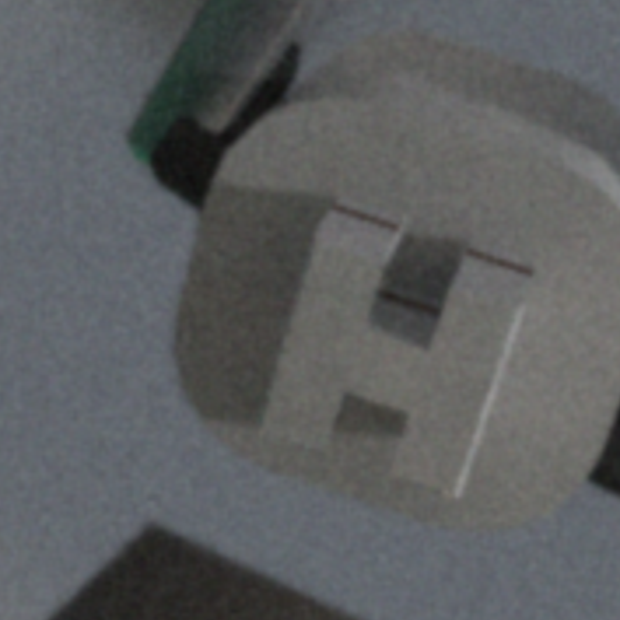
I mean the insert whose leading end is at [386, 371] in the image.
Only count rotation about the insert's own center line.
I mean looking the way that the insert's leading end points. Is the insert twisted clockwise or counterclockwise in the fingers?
clockwise
